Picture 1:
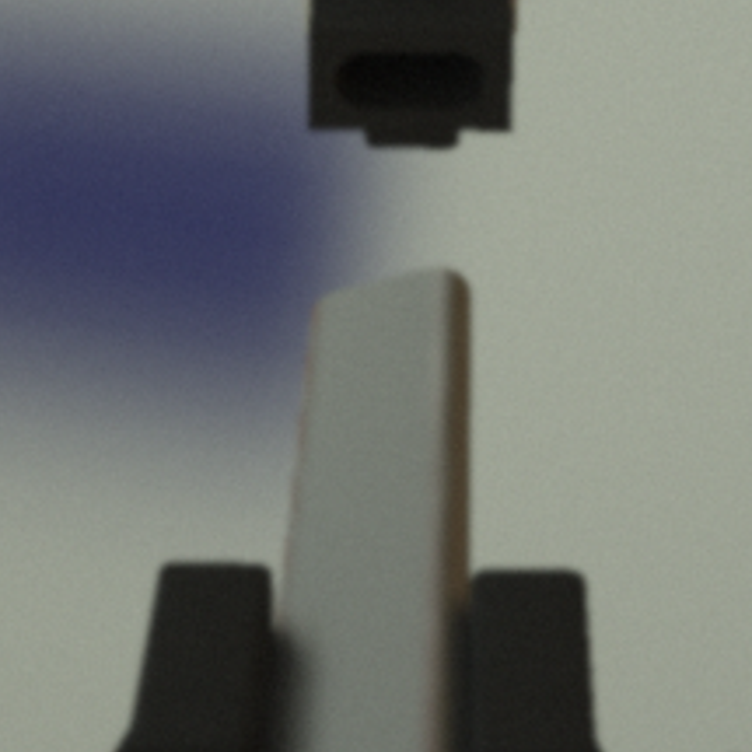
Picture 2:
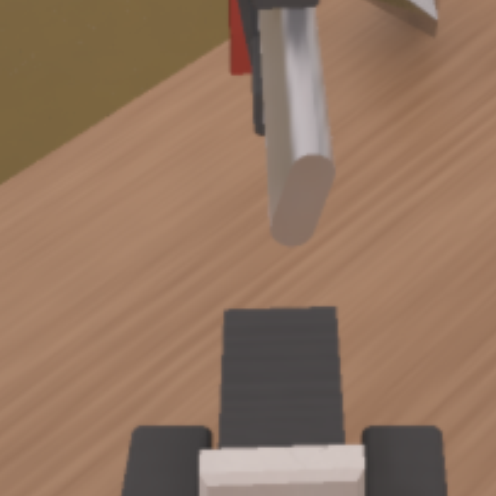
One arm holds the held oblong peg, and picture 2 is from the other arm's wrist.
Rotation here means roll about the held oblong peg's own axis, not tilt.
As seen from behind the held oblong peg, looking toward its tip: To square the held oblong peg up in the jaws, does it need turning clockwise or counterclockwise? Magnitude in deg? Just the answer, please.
18° clockwise
